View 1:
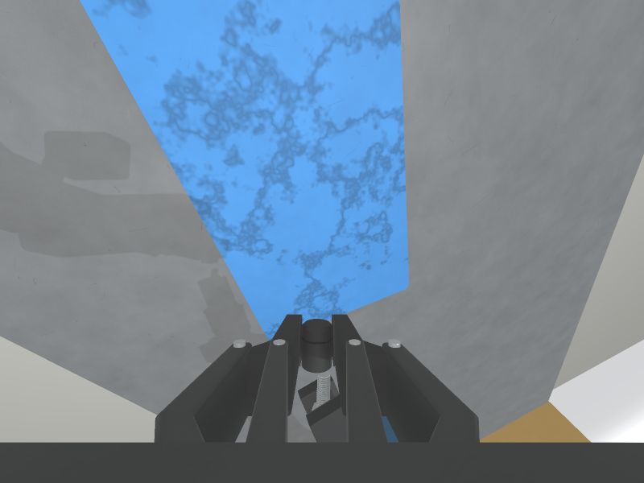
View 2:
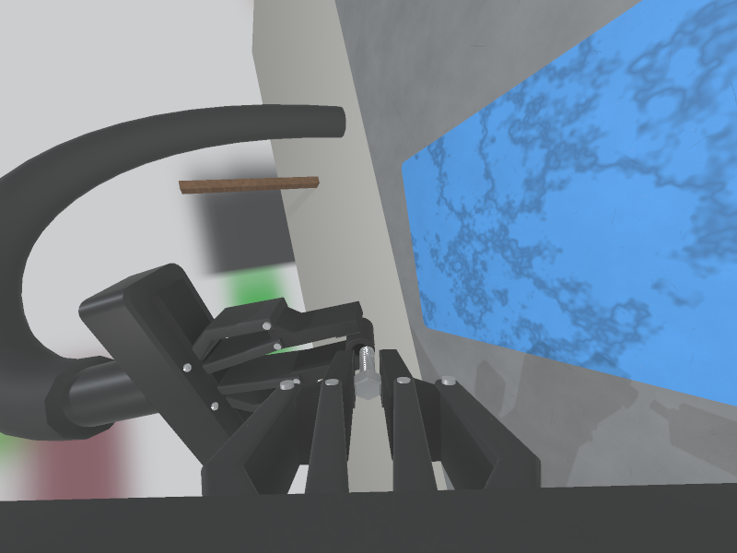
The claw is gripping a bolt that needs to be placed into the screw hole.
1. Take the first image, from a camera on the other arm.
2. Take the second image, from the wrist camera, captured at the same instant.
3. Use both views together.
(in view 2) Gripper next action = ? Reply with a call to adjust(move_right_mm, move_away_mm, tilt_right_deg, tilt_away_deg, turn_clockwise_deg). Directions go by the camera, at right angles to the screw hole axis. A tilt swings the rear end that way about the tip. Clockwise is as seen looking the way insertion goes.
adjust(-3.7, 5.9, 0, 0, 0)

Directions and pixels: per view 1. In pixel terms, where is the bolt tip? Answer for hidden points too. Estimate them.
(323, 373)

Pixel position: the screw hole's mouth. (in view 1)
(316, 364)

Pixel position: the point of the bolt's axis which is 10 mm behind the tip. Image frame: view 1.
(323, 389)

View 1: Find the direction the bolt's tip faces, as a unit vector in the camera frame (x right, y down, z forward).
[0.02, -1.00, -0.07]

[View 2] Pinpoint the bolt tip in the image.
(366, 351)

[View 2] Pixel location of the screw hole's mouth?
(360, 350)

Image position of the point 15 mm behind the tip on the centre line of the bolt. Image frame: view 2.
(367, 371)

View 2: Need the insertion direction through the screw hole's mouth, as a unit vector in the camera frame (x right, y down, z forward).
[-0.01, -0.42, 0.91]

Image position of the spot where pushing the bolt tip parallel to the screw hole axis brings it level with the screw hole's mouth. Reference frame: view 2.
(366, 342)

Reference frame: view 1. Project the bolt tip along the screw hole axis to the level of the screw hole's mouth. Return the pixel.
(324, 360)

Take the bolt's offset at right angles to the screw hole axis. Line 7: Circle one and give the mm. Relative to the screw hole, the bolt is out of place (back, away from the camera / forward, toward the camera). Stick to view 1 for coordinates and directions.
Back, away from the camera, 5.4 mm
